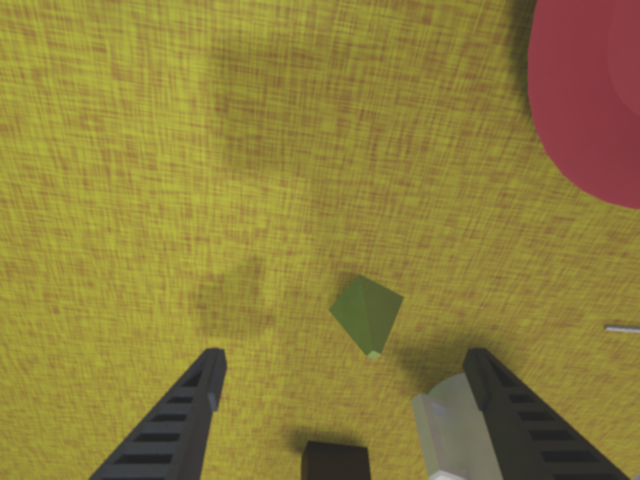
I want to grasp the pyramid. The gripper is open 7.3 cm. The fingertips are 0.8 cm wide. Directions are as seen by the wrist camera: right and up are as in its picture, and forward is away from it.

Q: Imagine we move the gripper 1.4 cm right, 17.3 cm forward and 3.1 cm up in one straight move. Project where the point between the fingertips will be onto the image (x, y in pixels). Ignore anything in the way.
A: (349, 246)

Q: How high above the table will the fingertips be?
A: -3.0 cm

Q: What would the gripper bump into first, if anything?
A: The table
